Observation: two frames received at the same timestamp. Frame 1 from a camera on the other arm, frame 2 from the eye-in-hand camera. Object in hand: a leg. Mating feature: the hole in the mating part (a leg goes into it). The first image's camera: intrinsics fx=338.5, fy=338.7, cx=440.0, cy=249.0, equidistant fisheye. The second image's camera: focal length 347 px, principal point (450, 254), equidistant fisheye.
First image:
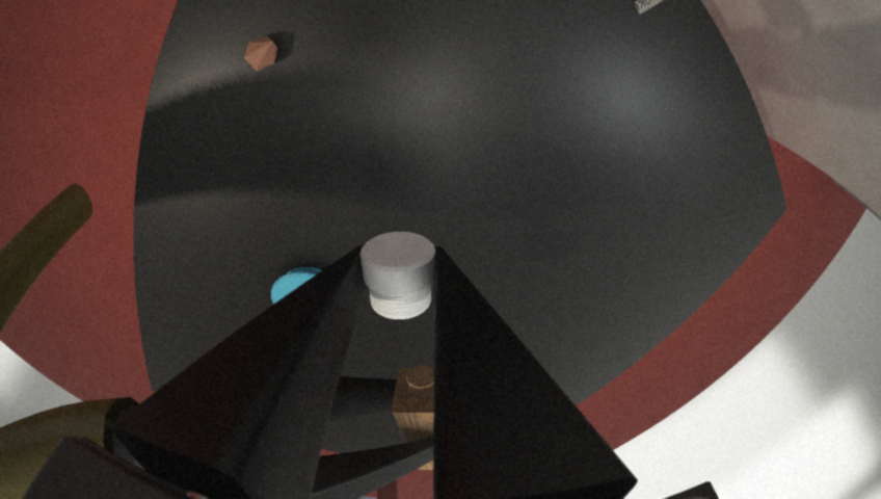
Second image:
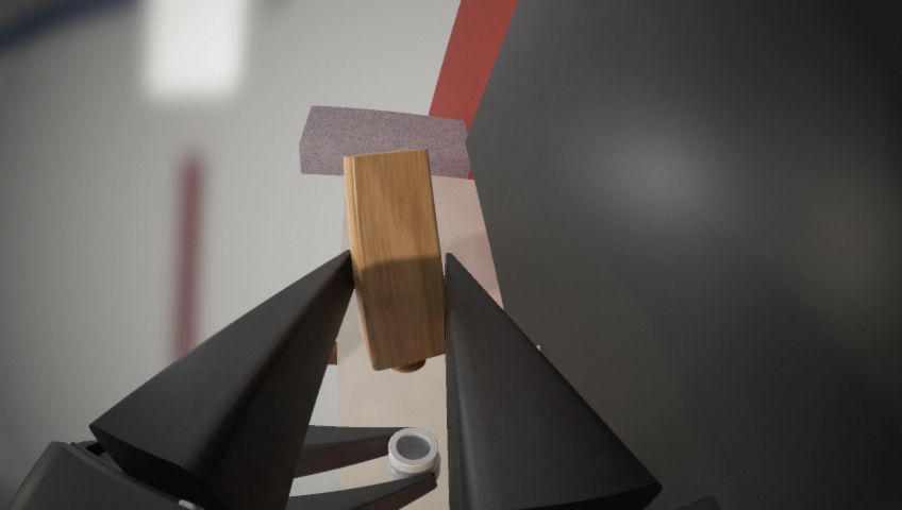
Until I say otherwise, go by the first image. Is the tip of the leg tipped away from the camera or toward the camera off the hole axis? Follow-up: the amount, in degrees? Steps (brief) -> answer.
Tip at (421, 375)
50 mm back along its center line: (432, 429)
If it were straight, that would be at (423, 424)
The difference has a component of 6.1 px toward the camera
At about 1.4 px/mm, that's 6.1 / 1.4 = 4.4 mm
Its back end leans asin(4.4 / 50) = 5° that way, so its tip points away from the camera
So: Away, 5°

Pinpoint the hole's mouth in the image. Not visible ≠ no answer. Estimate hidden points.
(400, 299)

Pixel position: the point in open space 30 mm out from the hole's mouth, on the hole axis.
(404, 349)

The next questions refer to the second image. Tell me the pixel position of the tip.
(407, 362)

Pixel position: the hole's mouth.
(413, 445)

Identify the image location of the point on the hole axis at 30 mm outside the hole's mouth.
(411, 406)

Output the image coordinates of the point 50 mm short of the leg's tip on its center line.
(391, 245)

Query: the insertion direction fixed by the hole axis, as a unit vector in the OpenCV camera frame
[-0.05, 0.92, 0.40]

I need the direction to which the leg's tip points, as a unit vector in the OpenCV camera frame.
[0.06, 0.94, 0.33]

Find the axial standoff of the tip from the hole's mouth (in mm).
49.7 mm

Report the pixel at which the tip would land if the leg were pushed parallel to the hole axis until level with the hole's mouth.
(410, 434)

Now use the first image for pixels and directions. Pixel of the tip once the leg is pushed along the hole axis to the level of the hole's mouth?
(418, 299)

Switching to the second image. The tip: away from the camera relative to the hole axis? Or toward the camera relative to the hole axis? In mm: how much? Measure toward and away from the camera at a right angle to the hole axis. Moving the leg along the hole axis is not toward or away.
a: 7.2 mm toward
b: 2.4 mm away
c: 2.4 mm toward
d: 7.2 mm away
d

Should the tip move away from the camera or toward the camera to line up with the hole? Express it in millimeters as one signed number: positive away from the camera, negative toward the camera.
-7.2
